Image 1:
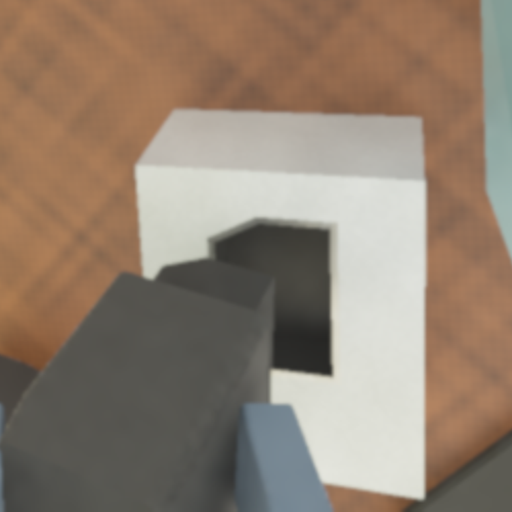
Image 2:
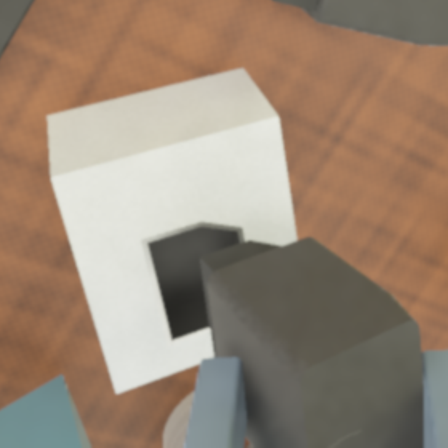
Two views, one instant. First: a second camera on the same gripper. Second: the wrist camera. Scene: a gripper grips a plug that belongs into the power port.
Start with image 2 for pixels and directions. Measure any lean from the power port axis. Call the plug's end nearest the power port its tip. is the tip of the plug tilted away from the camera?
yes
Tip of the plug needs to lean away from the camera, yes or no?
No
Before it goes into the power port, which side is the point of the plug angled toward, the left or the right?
It's angled toward the left.
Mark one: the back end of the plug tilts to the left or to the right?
right
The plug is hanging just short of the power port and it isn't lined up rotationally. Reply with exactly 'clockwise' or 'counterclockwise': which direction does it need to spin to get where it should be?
counterclockwise
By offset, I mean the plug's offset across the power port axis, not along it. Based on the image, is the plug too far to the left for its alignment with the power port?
No
